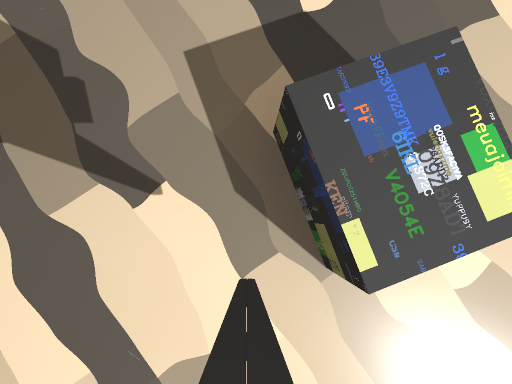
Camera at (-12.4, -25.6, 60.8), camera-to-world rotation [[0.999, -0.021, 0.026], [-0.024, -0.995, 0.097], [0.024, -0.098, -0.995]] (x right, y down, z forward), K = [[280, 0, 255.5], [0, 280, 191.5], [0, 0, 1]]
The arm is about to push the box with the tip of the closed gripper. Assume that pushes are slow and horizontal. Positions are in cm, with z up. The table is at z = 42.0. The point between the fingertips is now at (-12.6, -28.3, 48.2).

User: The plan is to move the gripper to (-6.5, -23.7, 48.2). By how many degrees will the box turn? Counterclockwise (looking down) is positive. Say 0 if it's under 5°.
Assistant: 0

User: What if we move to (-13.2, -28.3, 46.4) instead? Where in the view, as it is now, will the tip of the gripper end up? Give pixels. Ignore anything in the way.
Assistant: (234, 274)

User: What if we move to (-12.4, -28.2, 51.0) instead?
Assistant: (251, 296)

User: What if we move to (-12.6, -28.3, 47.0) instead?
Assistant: (247, 277)

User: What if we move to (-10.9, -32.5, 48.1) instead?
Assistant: (288, 380)
